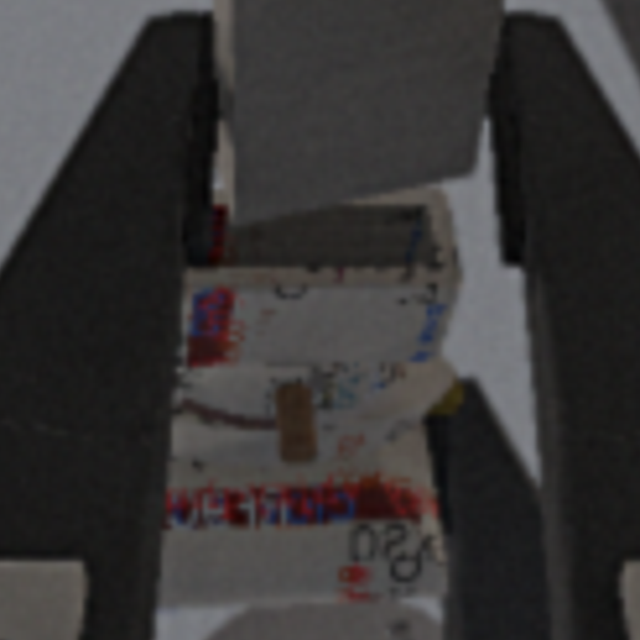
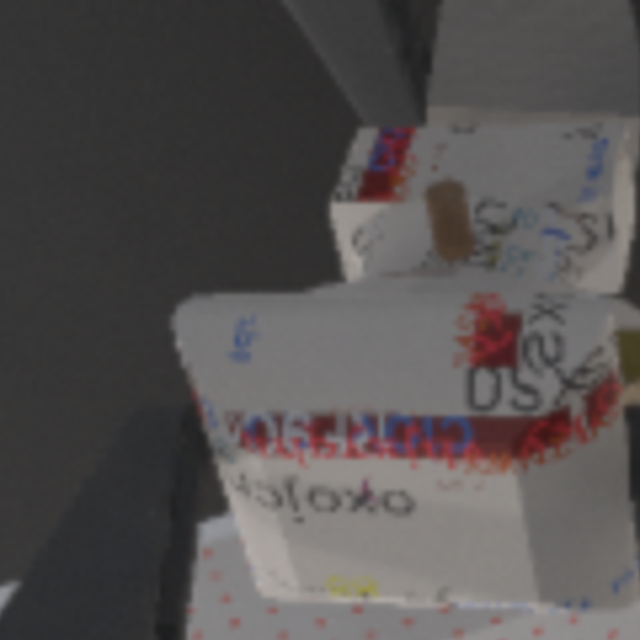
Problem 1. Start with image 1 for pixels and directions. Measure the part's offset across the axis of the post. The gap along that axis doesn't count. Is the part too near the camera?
Yes
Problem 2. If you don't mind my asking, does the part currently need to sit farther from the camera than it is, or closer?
farther
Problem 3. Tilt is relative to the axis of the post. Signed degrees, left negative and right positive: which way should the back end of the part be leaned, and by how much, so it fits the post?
+5°
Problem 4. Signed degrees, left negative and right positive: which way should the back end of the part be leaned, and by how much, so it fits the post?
+5°
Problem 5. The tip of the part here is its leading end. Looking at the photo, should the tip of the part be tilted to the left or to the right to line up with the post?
To the left.
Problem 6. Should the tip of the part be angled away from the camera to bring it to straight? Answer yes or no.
no
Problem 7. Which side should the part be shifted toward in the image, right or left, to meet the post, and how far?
Right, 3.1 mm
